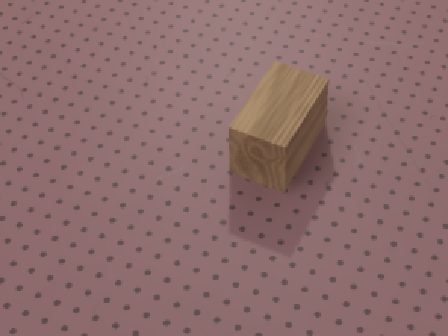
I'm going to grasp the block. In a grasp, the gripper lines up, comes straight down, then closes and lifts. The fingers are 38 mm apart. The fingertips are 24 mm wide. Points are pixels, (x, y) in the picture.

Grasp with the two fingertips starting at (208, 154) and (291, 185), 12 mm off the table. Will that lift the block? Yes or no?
Yes
